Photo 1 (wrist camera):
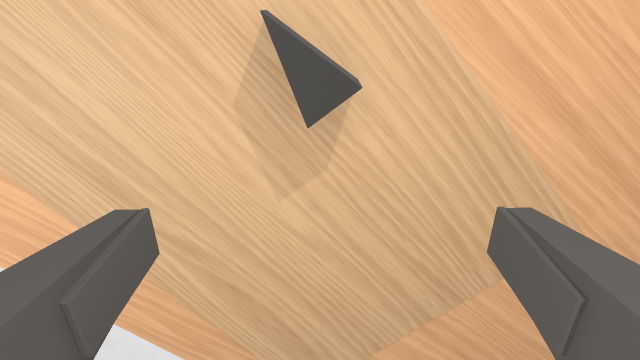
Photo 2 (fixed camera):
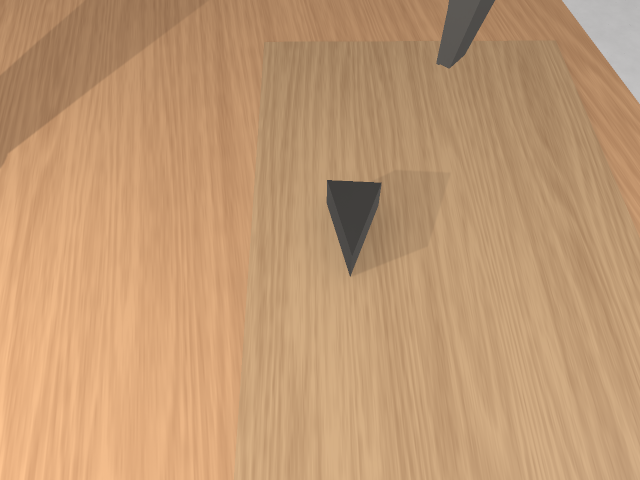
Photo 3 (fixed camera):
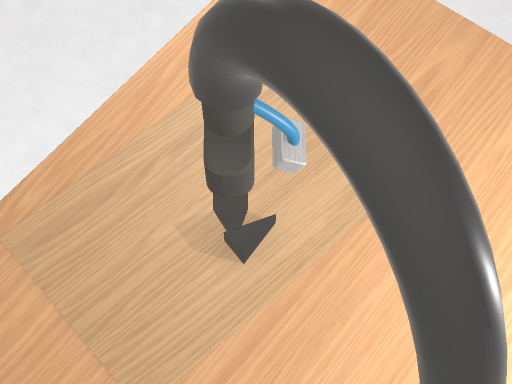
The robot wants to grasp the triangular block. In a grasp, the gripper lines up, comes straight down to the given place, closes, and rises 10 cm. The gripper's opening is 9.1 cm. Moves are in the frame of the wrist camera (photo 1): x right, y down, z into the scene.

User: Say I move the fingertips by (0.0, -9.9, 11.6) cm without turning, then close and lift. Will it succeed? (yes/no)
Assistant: yes
